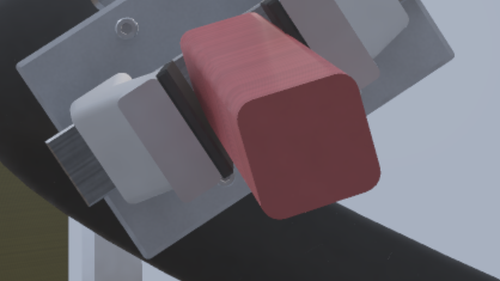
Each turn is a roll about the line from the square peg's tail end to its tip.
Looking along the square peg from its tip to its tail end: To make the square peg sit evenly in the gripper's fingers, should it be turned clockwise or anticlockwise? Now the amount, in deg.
17 deg anticlockwise
